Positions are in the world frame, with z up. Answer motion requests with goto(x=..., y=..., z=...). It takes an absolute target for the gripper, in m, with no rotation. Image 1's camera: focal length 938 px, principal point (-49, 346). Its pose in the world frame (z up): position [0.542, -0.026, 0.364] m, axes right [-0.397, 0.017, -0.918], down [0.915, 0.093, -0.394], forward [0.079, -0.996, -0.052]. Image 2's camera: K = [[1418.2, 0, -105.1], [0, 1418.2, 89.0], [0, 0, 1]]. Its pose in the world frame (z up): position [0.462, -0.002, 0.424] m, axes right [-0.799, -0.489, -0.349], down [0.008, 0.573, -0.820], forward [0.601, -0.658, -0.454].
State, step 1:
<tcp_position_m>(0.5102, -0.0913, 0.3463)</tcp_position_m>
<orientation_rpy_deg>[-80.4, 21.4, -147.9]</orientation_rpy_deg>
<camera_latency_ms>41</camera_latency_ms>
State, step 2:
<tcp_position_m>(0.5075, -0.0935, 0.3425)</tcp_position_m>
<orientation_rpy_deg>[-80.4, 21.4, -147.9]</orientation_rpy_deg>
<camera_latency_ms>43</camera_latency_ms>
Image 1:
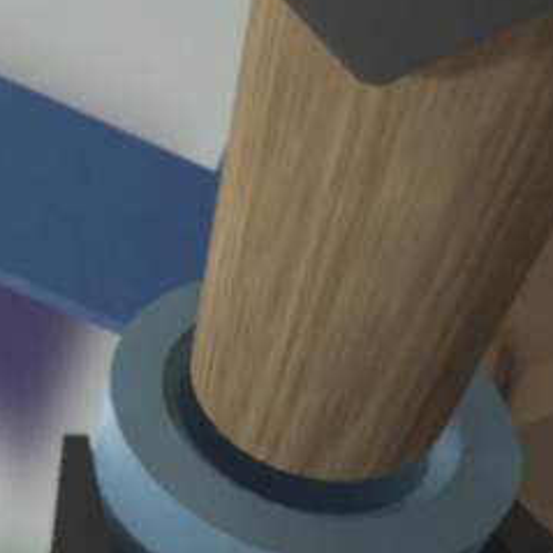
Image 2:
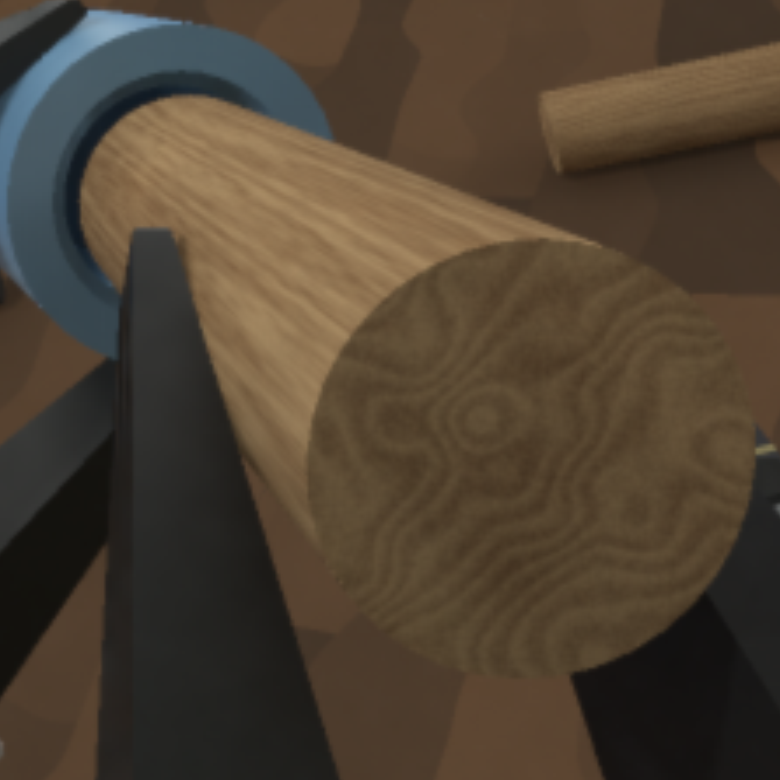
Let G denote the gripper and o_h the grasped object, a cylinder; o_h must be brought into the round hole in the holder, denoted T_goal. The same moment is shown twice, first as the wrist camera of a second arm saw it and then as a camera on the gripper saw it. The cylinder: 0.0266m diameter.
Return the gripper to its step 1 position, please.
goto(x=0.5102, y=-0.0913, z=0.3463)
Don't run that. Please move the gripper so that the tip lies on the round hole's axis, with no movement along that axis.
goto(x=0.5075, y=-0.0935, z=0.3425)
